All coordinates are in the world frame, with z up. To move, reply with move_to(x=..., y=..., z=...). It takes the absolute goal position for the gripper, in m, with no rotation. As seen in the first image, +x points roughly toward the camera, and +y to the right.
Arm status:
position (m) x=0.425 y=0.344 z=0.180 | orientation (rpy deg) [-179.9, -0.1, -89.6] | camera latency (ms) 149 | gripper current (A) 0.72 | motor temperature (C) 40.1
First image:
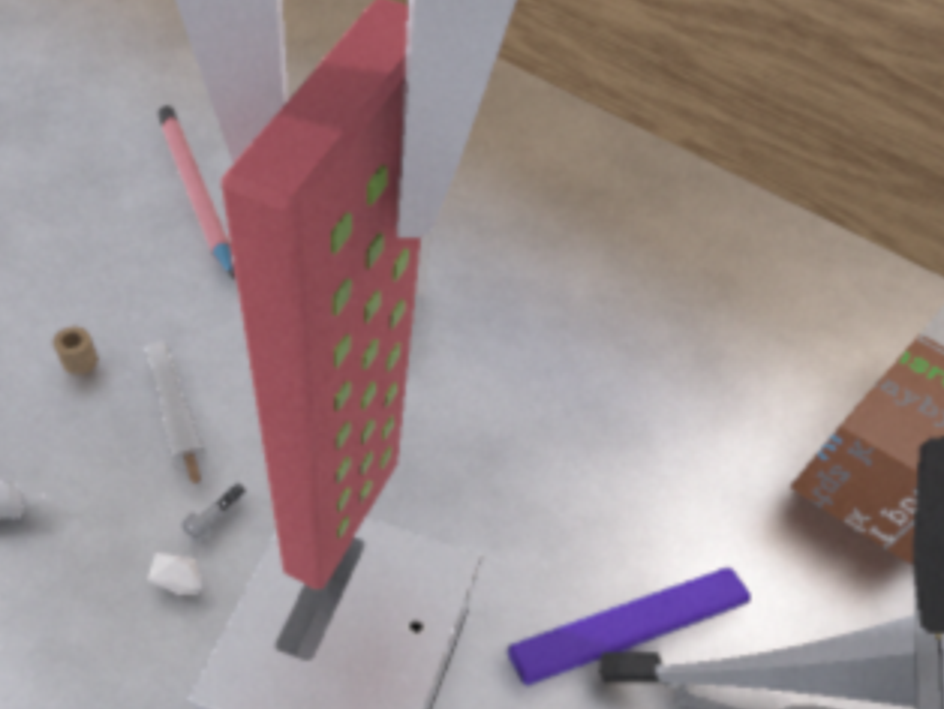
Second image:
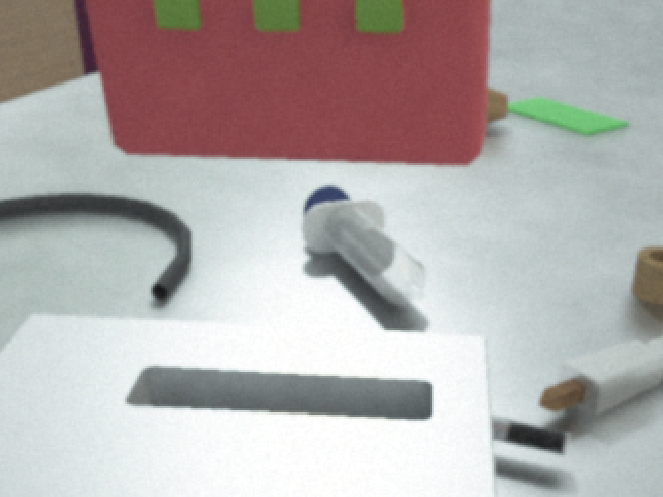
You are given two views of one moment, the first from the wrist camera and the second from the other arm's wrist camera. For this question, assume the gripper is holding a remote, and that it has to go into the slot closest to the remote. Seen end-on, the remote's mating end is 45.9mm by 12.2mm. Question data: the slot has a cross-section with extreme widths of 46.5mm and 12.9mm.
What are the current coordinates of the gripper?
x=0.425 y=0.344 z=0.180
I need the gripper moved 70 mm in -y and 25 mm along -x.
move_to(x=0.400, y=0.274, z=0.180)
